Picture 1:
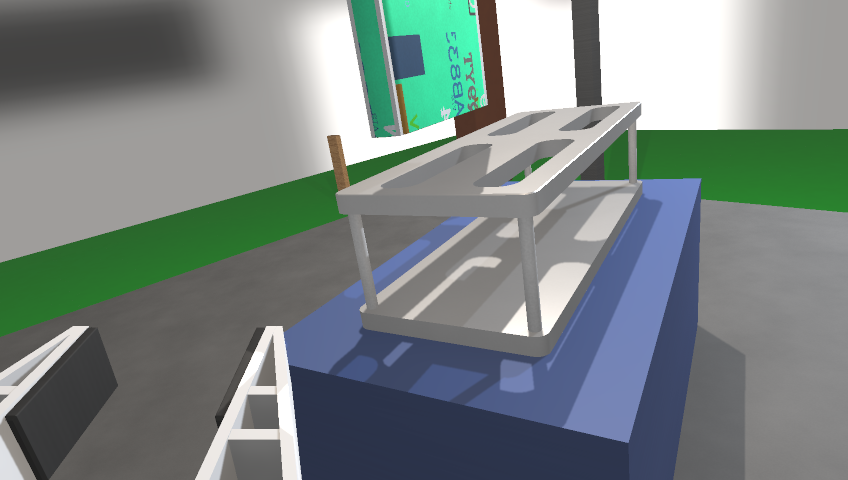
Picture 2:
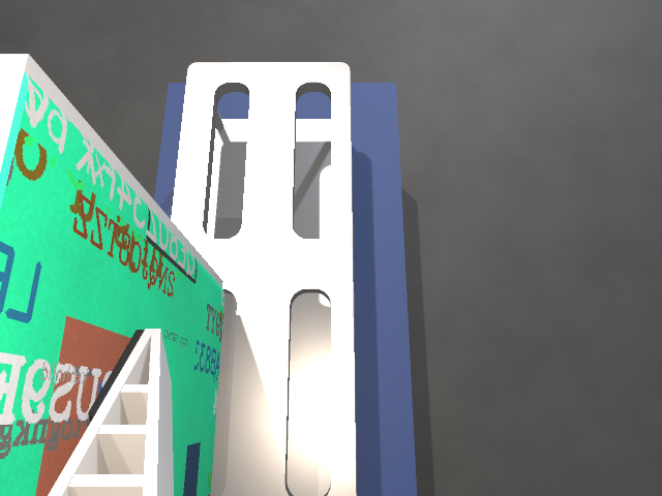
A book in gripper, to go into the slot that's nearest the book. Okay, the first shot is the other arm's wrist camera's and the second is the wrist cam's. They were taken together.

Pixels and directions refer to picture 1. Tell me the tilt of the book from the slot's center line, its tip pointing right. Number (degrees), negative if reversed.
+0.1
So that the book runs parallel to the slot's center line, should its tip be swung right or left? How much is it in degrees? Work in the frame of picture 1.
Left, 0.1 degrees
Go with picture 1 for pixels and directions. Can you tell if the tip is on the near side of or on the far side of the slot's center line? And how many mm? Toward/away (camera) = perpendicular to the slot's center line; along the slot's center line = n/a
Near side, 0.3 mm
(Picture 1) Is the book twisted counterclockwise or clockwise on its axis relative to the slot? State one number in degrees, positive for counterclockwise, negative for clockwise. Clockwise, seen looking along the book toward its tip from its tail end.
0.0
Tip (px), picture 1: [436, 119]
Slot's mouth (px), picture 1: [442, 162]
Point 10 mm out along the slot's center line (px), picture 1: [439, 140]
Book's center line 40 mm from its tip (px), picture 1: [422, 20]
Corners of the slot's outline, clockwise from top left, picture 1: [373, 188], [465, 144], [497, 143], [411, 187]
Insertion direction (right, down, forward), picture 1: [0.15, 0.94, 0.32]
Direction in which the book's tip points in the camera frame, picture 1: [0.15, 0.94, 0.32]
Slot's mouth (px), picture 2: [209, 388]
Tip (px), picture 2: [197, 388]
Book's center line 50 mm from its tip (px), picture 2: [147, 380]
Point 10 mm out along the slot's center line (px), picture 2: [203, 387]
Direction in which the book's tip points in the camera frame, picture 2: [0.00, 0.31, 0.95]
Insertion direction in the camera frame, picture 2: [0.00, 0.31, 0.95]
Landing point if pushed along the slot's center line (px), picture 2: [209, 389]
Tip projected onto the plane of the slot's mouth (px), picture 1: [442, 163]
